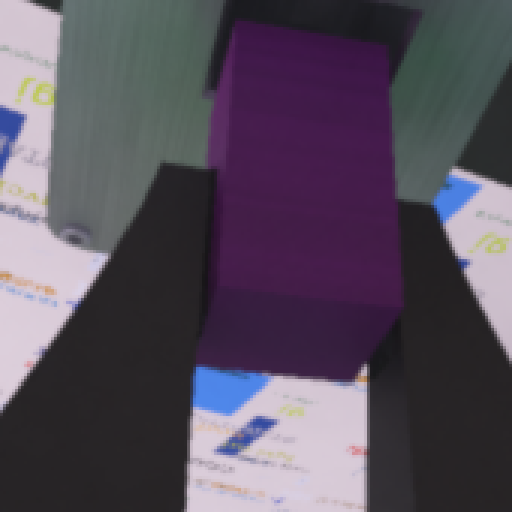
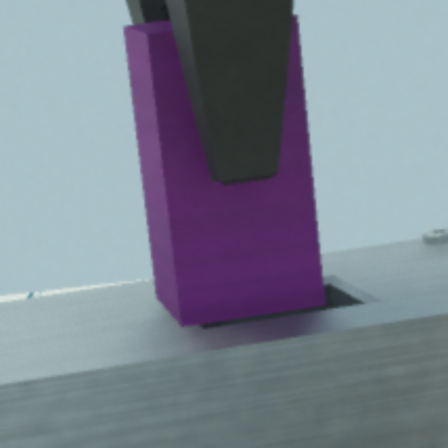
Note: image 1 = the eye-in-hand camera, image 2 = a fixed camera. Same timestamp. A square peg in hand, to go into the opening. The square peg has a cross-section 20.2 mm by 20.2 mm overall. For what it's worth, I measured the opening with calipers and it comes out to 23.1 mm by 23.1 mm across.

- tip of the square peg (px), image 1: x=295, y=82
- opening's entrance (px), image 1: x=306, y=57
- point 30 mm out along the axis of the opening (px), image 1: x=294, y=244
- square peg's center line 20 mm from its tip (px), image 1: x=293, y=202
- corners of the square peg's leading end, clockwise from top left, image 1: x=236, y=19, x=386, y=45, x=347, y=138, x=210, y=116
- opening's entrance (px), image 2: x=272, y=300
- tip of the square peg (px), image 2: x=238, y=301
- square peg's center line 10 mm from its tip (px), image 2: x=230, y=232
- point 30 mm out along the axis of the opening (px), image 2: x=248, y=88
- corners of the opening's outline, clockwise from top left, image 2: x=178, y=300, x=329, y=277, x=373, y=301, x=209, y=326
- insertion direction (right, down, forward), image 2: [0.12, 0.97, 0.23]
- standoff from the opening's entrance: 0.001 m
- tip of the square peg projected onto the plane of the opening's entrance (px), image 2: x=238, y=305
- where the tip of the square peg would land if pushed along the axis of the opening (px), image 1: x=295, y=79

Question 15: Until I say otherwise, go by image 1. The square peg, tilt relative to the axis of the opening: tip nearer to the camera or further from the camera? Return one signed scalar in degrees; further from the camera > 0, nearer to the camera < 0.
0

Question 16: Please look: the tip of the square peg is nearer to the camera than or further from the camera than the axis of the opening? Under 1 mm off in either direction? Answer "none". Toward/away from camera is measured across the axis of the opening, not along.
further

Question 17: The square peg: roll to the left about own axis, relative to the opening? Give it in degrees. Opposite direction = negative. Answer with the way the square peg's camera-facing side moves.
0

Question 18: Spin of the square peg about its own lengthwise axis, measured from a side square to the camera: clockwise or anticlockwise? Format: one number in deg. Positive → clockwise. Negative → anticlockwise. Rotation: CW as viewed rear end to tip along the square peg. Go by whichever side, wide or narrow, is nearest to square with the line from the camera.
12
